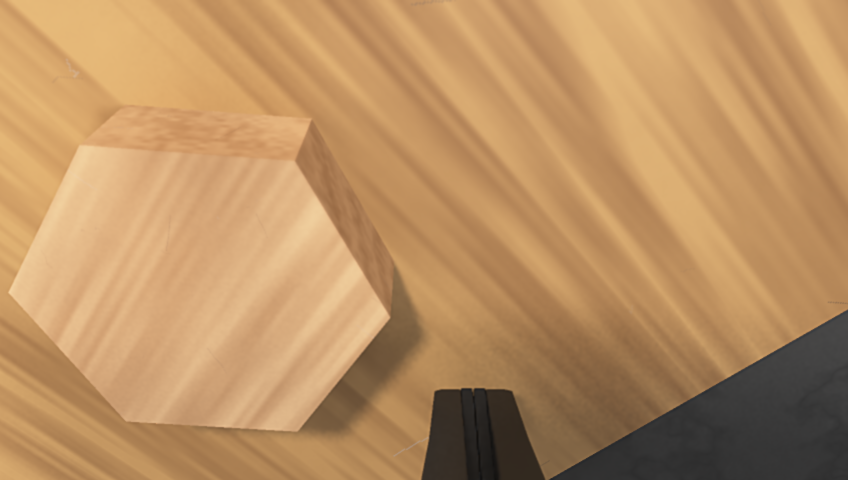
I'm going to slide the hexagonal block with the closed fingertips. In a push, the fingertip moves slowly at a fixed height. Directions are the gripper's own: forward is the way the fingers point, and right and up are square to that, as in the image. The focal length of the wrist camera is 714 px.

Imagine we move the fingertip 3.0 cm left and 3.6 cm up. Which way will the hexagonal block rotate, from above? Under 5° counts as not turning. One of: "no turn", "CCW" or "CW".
CCW
